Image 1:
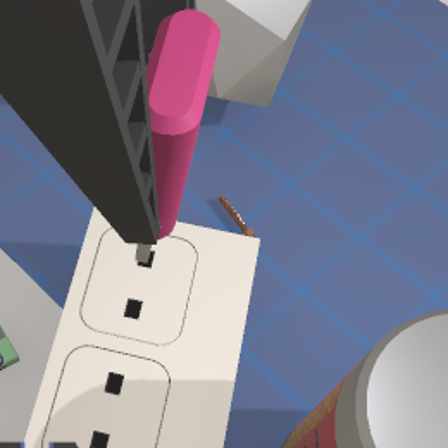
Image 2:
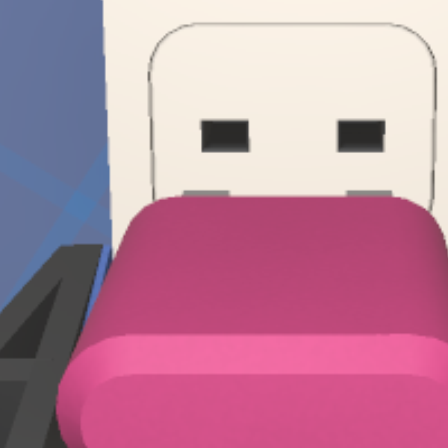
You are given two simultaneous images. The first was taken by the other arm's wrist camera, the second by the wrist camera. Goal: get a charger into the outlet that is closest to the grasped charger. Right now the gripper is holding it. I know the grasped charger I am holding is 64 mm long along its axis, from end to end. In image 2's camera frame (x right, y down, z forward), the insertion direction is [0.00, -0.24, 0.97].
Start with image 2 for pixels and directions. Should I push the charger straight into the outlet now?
Yes. It's lined up and straight, so guide it straight in.
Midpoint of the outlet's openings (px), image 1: (139, 283)
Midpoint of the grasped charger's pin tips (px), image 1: (150, 225)
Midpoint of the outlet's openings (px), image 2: (292, 136)
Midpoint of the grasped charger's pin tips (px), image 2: (287, 203)
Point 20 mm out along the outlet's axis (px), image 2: (290, 171)
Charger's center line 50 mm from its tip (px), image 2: (276, 359)
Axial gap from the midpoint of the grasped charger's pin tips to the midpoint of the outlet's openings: 35.2 mm
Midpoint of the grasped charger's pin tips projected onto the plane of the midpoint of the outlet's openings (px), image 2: (293, 136)
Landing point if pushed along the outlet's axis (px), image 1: (139, 283)
